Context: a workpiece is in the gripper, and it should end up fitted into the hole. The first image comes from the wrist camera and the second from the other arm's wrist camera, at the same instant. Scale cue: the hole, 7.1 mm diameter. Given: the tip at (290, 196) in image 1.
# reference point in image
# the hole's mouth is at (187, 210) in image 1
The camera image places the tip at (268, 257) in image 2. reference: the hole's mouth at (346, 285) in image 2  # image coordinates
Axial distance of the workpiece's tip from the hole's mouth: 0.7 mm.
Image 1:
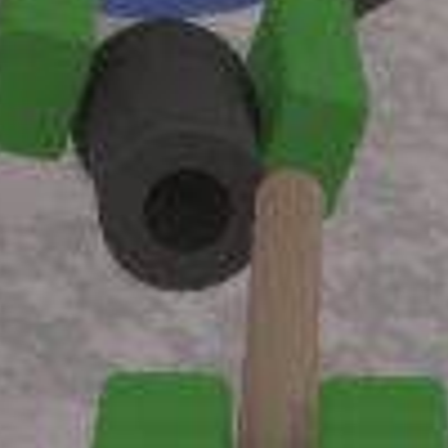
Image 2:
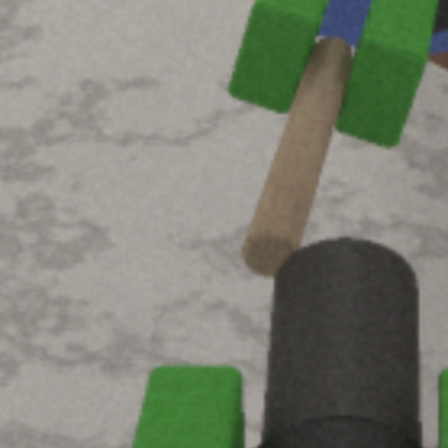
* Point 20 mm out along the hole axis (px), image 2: (350, 145)
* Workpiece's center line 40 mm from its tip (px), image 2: (328, 69)
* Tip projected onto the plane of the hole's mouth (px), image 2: (267, 262)
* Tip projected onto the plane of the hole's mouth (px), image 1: (289, 192)
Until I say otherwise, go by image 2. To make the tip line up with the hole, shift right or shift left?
Right
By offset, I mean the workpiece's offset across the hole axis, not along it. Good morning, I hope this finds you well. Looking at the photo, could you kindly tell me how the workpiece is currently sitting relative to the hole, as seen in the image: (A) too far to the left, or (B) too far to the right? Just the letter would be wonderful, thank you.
A
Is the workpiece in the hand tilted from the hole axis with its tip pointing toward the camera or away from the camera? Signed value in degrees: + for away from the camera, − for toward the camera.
-12.3
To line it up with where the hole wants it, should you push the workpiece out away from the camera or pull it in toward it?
Push out
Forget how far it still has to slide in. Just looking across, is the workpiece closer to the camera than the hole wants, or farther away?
closer
